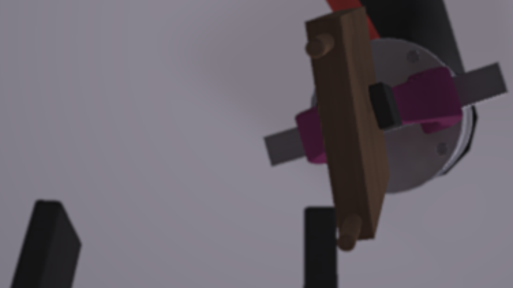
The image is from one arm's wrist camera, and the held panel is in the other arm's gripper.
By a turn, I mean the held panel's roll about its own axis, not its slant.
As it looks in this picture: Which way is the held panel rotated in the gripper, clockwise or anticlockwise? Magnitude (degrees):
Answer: Clockwise, 10°
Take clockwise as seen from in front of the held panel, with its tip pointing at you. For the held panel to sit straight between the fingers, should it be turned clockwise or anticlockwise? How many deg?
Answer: Anticlockwise, 10°
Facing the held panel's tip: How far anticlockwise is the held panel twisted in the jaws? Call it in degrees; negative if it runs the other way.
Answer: -10
